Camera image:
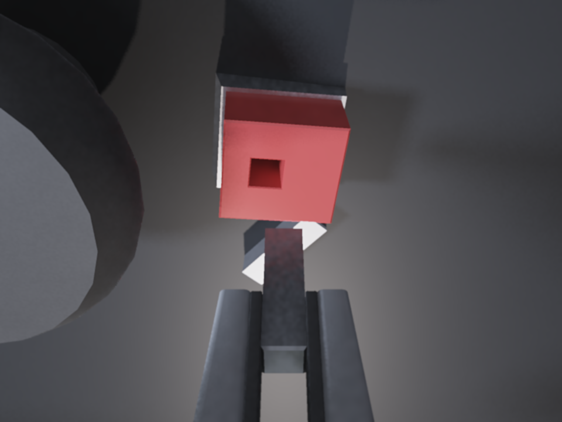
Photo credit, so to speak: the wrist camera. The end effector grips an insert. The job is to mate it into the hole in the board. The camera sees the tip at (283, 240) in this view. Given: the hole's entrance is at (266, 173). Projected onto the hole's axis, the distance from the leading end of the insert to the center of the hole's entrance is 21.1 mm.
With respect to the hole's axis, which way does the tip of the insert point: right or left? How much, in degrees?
3° right

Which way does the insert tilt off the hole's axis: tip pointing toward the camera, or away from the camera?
toward

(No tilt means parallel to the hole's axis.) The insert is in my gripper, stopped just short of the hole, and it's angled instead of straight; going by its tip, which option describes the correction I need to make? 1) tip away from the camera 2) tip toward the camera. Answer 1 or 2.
1

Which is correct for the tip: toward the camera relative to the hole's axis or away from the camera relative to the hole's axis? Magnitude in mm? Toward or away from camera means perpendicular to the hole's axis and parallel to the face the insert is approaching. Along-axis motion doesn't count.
4.4 mm away

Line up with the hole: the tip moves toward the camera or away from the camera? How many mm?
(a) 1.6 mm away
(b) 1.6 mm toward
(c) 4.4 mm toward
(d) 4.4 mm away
c

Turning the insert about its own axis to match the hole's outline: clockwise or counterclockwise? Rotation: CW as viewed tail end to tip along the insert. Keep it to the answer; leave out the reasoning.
clockwise
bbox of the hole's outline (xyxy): [248, 158, 285, 188]
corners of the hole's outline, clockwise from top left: (251, 158), (285, 160), (281, 188), (248, 186)
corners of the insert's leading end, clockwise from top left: (267, 228), (299, 228), (299, 251), (268, 251)
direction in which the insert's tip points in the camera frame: [0.00, -0.65, 0.76]
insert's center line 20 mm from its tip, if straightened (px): (289, 305)
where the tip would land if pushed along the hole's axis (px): (279, 187)
